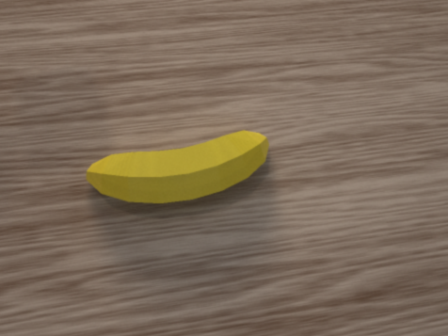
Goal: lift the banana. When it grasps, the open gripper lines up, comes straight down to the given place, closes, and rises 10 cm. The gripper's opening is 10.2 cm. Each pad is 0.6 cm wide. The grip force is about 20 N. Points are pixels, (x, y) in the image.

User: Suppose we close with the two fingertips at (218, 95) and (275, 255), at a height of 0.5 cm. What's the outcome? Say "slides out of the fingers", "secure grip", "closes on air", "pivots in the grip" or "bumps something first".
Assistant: secure grip
